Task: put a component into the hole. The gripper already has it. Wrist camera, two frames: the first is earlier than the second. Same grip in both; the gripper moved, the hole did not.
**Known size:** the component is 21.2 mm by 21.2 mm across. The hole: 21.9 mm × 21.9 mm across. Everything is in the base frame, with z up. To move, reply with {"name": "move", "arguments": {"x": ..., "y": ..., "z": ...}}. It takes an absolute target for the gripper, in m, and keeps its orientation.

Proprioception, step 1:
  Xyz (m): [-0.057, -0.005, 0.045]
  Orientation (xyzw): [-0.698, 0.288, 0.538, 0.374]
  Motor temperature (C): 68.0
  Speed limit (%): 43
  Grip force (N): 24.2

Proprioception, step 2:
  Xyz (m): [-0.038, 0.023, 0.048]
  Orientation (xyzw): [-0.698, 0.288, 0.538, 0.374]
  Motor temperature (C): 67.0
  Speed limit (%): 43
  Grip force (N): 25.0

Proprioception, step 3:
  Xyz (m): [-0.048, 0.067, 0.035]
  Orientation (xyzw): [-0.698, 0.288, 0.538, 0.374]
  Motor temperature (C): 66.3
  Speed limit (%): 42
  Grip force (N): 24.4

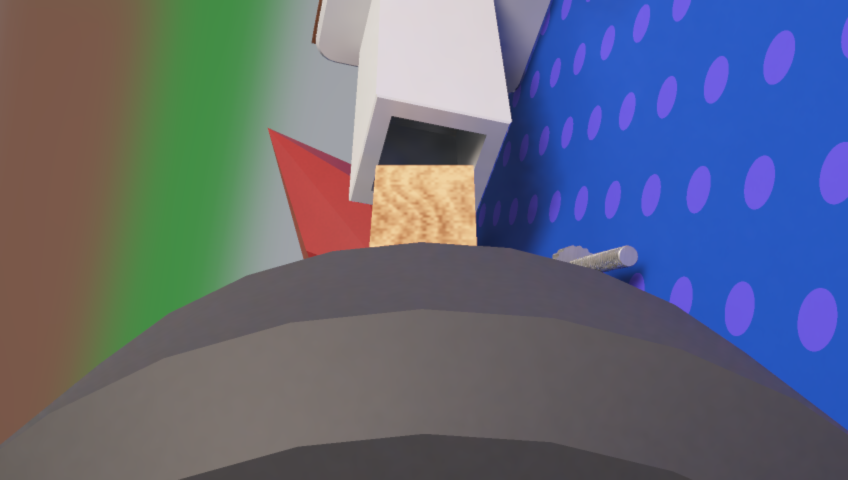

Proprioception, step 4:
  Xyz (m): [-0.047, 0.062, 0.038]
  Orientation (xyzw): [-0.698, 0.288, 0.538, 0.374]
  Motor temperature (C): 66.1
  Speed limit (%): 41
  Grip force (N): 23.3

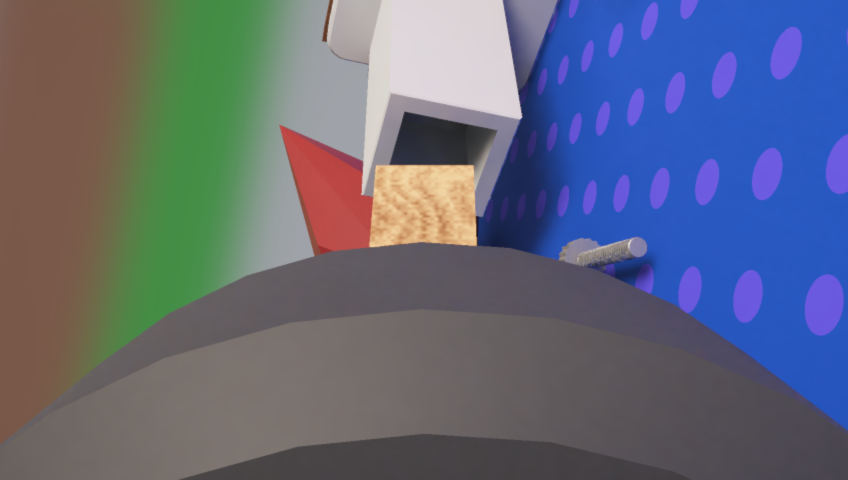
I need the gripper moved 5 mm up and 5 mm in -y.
{"name": "move", "arguments": {"x": -0.047, "y": 0.057, "z": 0.043}}
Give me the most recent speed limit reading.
41%
